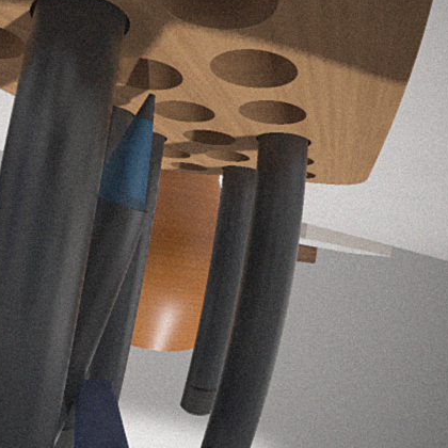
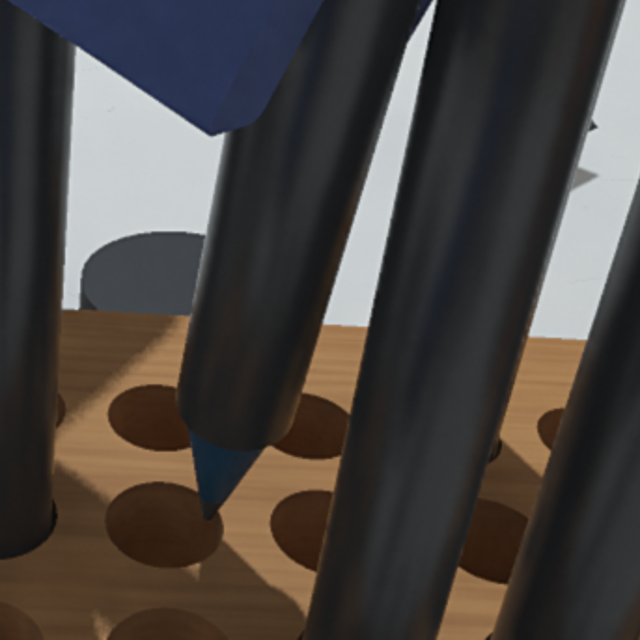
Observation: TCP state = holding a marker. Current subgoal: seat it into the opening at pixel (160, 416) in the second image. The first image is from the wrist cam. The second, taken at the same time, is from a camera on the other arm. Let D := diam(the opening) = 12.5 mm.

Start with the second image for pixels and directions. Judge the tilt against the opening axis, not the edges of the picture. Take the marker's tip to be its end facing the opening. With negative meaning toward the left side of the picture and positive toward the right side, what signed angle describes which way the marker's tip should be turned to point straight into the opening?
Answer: +3°

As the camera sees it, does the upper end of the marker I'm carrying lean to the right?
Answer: Yes

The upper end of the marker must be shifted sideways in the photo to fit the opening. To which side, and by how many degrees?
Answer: Left, 3°

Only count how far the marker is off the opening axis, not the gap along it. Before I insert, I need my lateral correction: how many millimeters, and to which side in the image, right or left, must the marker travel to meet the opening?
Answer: 6.5 mm, left

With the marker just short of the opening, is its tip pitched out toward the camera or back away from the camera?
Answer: Back away from the camera

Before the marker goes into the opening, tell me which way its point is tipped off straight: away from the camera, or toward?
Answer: Away

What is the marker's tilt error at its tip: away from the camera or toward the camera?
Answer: The tip is off by 12° away from the camera.

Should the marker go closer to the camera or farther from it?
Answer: Farther

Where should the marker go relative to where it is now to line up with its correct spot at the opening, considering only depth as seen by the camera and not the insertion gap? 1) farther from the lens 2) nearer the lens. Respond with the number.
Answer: 1

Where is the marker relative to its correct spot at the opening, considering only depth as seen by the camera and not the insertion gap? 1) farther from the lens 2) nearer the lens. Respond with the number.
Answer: 2
